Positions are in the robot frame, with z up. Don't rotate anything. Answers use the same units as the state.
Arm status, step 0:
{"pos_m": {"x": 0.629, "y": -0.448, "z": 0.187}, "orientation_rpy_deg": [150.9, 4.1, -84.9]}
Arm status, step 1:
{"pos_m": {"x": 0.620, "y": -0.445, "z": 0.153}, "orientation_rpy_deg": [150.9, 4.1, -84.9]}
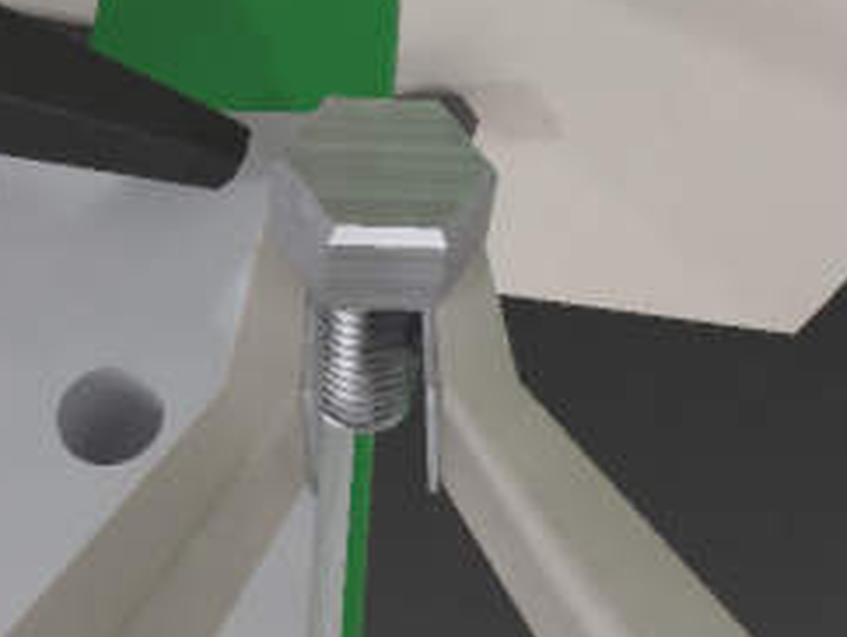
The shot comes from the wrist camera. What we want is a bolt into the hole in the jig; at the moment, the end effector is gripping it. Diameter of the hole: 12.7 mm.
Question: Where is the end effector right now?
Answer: {"x": 0.620, "y": -0.445, "z": 0.153}
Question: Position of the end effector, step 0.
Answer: {"x": 0.629, "y": -0.448, "z": 0.187}
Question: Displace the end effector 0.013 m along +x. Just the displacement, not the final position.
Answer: {"x": 0.013, "y": 0.000, "z": 0.000}
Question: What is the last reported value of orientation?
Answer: [150.9, 4.1, -84.9]
